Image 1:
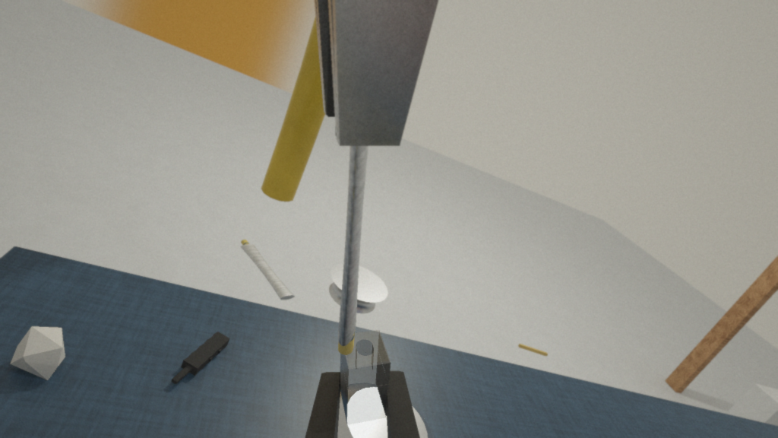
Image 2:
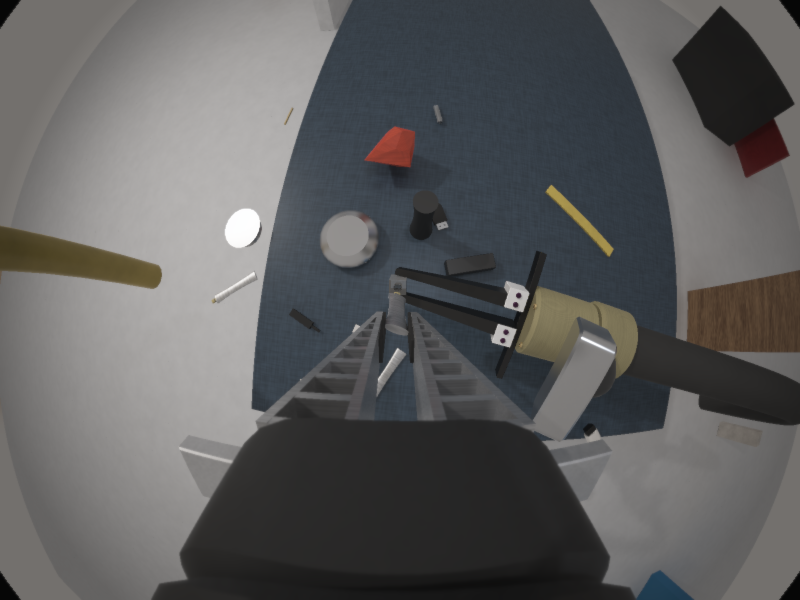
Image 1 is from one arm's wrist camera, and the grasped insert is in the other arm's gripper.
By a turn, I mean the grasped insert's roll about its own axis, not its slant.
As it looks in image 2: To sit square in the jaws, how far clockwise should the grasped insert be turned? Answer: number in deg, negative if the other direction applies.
-19

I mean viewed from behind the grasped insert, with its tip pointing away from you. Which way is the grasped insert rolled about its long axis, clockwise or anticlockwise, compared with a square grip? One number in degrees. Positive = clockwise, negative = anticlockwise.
+19

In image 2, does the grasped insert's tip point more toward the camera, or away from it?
away

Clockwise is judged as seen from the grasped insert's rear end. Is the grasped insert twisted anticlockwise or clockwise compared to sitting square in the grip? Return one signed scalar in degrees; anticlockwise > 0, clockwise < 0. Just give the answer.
-19
